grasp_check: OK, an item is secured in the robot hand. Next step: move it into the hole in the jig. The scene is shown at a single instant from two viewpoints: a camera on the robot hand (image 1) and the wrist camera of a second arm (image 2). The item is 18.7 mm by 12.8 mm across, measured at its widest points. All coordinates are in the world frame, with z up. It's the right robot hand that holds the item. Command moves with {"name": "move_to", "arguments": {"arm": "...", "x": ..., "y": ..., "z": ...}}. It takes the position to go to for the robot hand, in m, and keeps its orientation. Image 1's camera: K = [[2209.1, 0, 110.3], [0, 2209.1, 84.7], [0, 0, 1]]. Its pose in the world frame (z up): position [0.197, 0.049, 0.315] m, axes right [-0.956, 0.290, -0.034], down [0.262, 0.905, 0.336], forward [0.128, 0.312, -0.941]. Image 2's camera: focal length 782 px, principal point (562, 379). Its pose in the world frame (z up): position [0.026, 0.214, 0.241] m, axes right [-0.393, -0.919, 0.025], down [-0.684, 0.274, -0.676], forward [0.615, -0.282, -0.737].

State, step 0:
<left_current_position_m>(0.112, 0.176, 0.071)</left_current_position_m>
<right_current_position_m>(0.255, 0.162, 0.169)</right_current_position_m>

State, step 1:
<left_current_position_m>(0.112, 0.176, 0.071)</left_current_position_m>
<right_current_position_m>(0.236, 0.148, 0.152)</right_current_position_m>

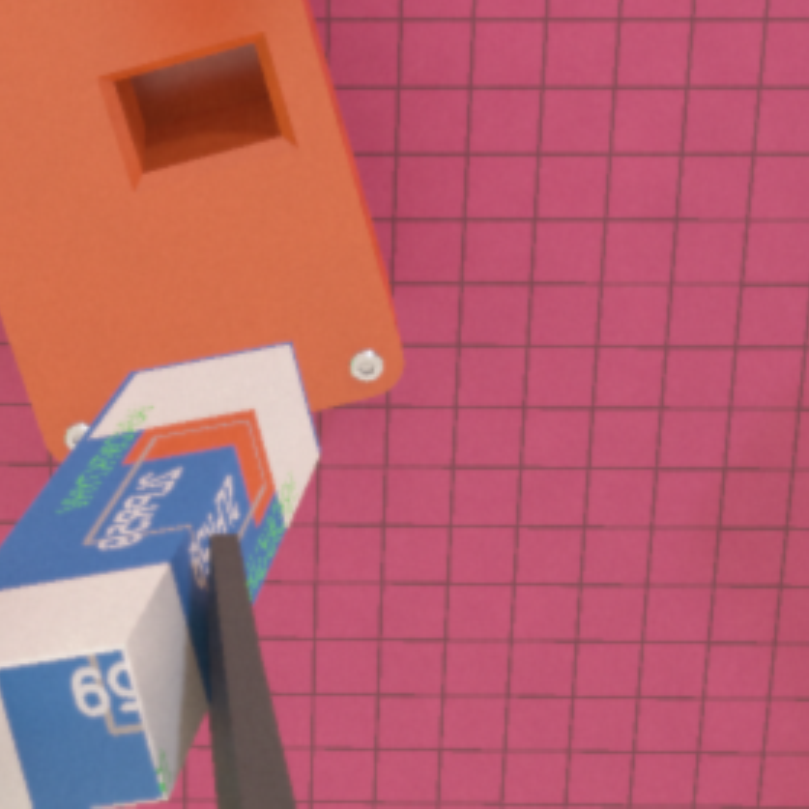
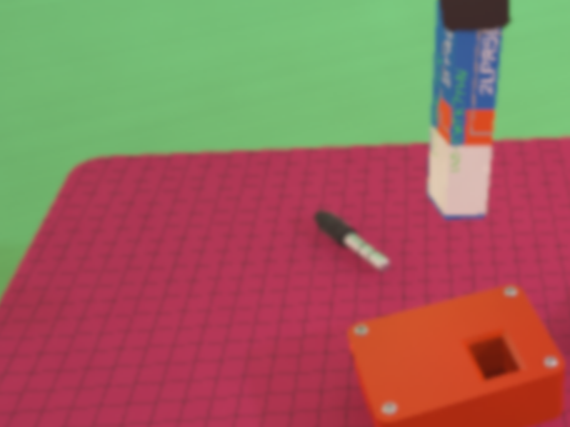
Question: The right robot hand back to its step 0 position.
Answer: {"name": "move_to", "arguments": {"arm": "right", "x": 0.255, "y": 0.162, "z": 0.169}}
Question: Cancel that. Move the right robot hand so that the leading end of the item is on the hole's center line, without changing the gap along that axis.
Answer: {"name": "move_to", "arguments": {"arm": "right", "x": 0.236, "y": 0.138, "z": 0.152}}
